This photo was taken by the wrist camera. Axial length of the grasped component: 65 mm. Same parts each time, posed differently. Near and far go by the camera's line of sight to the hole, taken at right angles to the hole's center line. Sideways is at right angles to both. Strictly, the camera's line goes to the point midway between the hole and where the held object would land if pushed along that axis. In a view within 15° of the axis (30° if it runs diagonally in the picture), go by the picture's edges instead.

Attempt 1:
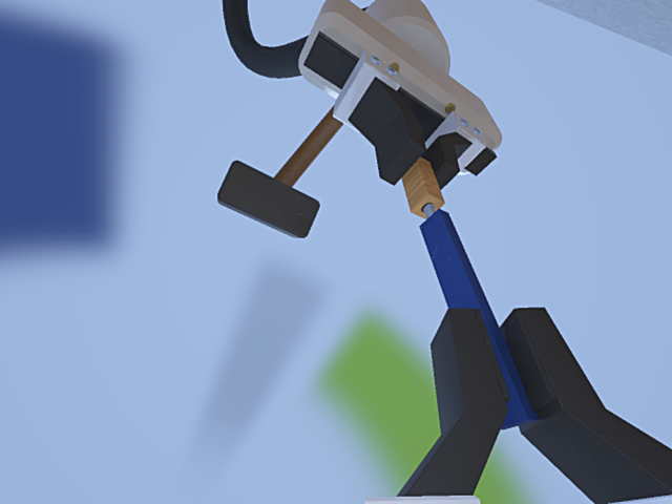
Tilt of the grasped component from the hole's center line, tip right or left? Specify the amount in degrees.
2.4 degrees left
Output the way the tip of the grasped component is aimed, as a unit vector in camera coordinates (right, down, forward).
[-0.10, -0.78, 0.62]

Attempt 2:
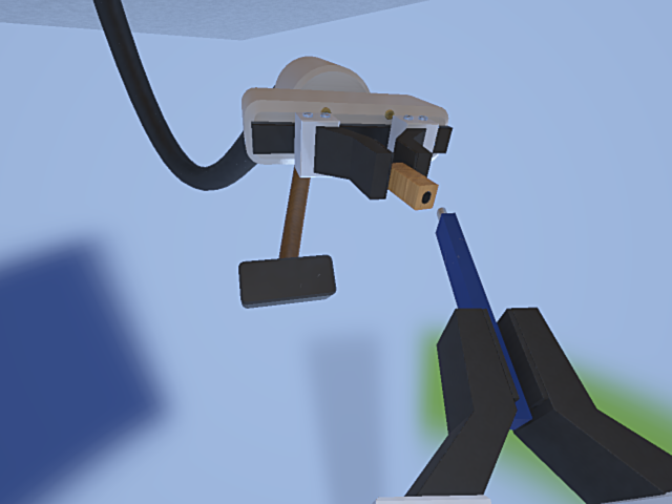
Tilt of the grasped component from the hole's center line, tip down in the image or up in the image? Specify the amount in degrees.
23.9 degrees up
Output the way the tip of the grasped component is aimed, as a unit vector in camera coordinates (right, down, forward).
[-0.02, -0.75, 0.66]

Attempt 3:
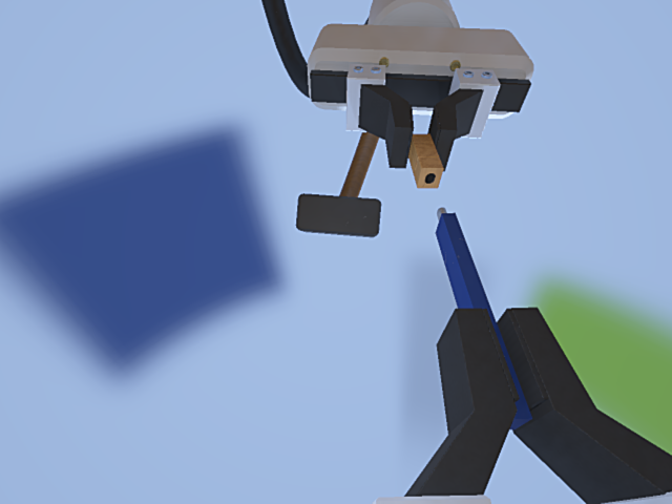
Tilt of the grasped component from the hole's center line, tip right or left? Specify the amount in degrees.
0.0 degrees
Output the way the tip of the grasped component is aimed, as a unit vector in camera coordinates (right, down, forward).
[-0.02, -0.75, 0.66]

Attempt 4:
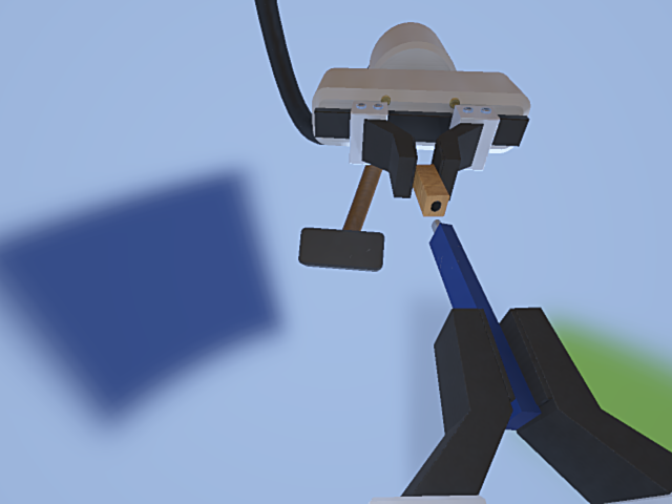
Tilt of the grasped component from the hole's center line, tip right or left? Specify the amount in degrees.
0.6 degrees left
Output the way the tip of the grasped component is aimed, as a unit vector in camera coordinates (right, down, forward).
[-0.03, -0.67, 0.74]

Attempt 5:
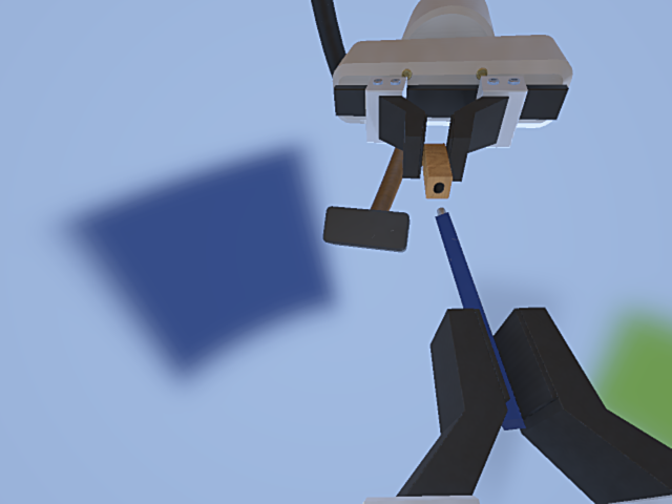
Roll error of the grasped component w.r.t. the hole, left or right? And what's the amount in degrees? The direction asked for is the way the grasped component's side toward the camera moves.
22.8 degrees left
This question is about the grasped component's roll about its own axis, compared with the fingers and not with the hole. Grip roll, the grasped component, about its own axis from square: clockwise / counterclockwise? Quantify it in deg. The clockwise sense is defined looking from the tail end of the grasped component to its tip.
28.3 degrees counterclockwise
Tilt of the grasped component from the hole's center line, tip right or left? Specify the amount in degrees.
6.6 degrees left
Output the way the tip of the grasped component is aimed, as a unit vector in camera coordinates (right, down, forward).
[-0.02, -0.75, 0.66]

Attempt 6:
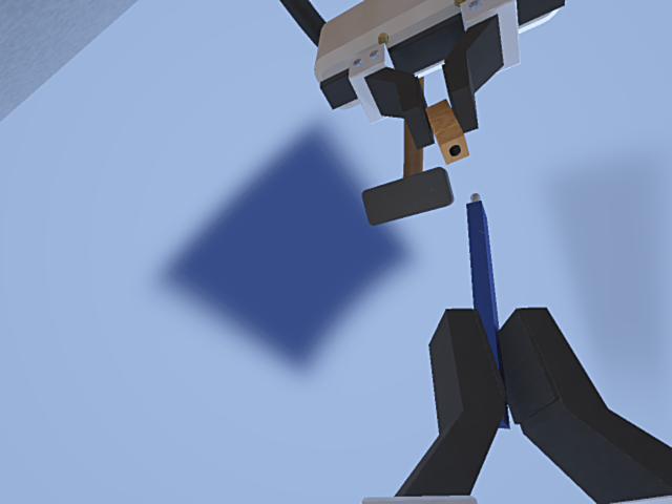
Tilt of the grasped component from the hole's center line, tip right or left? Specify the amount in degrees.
12.7 degrees right
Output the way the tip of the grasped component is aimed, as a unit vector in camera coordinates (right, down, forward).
[0.15, -0.84, 0.52]

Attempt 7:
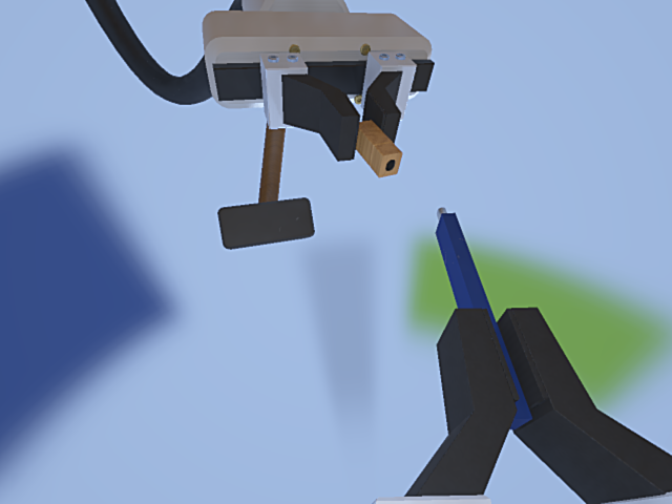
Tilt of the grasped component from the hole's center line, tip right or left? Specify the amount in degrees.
16.1 degrees right
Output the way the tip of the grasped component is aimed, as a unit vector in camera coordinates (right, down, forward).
[-0.02, -0.75, 0.66]

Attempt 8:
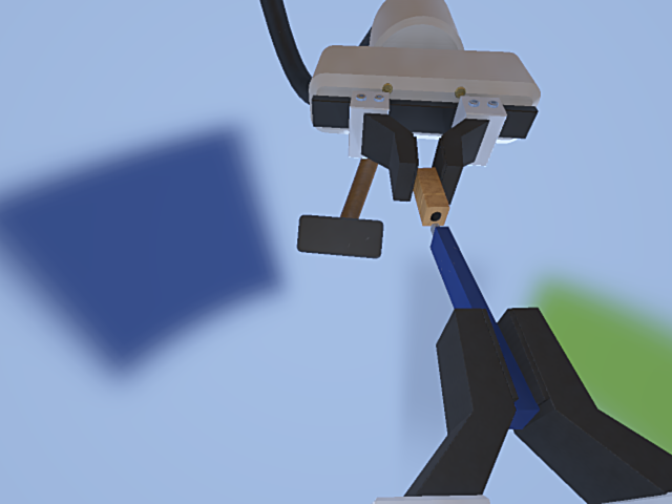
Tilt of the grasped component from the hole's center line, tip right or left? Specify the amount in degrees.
4.4 degrees left
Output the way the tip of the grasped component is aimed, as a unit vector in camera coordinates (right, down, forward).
[-0.03, -0.64, 0.76]
